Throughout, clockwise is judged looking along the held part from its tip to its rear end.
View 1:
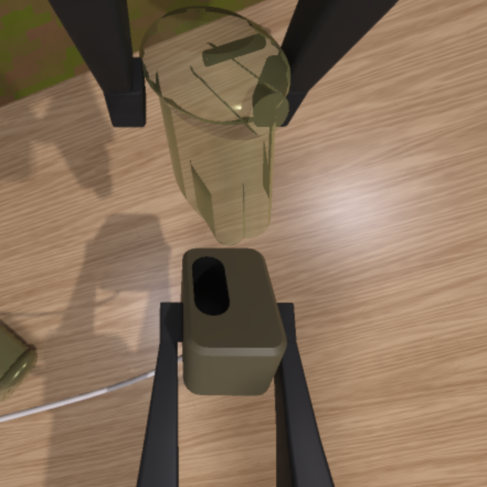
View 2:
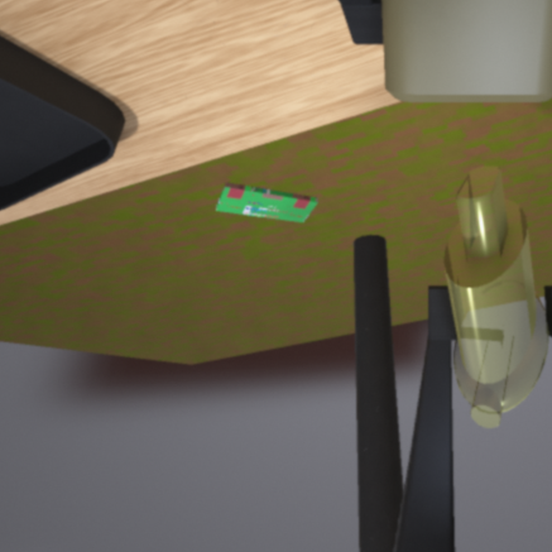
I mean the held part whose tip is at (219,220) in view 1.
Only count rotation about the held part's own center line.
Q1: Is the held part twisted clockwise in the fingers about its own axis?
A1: yes
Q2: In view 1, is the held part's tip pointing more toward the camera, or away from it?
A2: away
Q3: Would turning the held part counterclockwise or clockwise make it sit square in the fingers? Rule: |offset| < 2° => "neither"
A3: counterclockwise
